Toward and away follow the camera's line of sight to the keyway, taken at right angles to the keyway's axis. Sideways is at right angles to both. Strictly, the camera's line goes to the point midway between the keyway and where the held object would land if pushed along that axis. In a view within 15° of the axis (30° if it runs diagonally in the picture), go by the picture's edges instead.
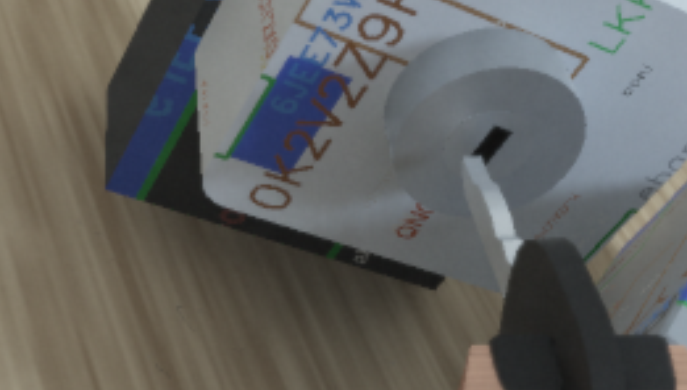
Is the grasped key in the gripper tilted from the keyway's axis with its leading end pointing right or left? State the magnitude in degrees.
3.6° left

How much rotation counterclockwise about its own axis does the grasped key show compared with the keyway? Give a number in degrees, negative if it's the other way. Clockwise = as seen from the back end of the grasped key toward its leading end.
26.4

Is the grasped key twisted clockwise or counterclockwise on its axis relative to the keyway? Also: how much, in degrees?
26.4° counterclockwise

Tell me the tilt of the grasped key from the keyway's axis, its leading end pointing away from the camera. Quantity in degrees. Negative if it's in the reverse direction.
0.2

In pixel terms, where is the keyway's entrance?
(489, 146)

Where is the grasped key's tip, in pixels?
(470, 162)

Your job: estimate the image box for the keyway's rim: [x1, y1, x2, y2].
[465, 124, 513, 167]

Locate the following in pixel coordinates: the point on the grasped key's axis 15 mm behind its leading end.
(501, 239)

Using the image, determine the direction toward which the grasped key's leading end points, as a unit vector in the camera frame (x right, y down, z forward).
[-0.12, -0.72, 0.68]

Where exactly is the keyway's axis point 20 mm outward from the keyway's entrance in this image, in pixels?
(522, 253)

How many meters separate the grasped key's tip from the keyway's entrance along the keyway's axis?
0.0027 m

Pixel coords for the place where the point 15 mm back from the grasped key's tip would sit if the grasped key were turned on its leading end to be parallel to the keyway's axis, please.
(494, 242)

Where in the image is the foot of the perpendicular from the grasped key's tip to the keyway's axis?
(493, 160)

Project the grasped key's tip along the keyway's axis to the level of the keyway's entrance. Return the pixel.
(467, 148)
